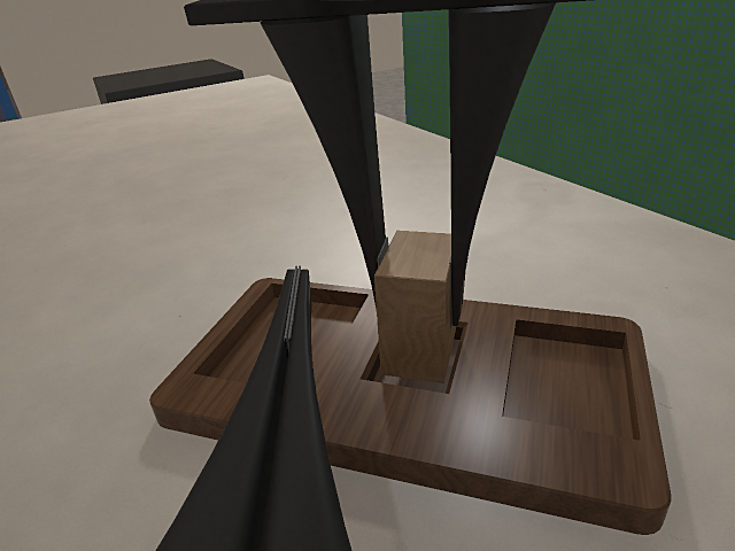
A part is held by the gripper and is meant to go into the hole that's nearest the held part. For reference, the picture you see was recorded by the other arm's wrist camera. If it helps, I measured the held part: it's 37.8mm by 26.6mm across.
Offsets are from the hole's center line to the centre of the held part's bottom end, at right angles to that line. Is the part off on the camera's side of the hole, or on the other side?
the camera's side

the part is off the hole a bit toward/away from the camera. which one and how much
toward, 1.6 mm

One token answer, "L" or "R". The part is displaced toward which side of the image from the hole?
R

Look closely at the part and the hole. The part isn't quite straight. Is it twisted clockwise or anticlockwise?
anticlockwise
